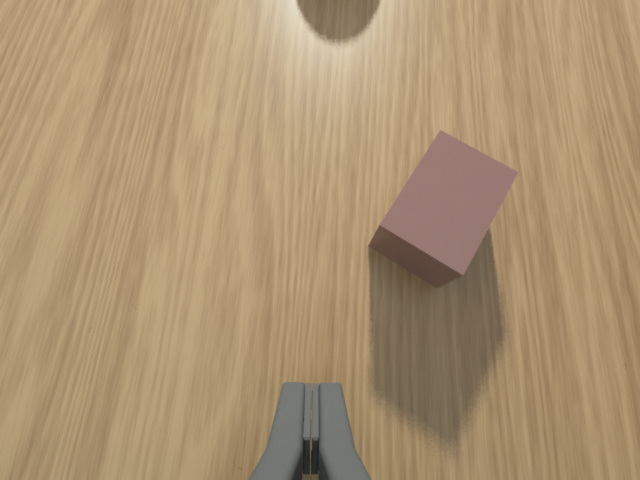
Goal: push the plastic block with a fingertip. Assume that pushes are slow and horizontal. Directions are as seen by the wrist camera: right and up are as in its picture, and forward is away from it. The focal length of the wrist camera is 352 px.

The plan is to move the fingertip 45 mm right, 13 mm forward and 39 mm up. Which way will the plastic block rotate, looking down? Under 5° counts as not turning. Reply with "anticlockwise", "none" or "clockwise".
anticlockwise

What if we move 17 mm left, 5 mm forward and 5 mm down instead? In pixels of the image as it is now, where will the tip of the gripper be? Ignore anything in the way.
(258, 406)
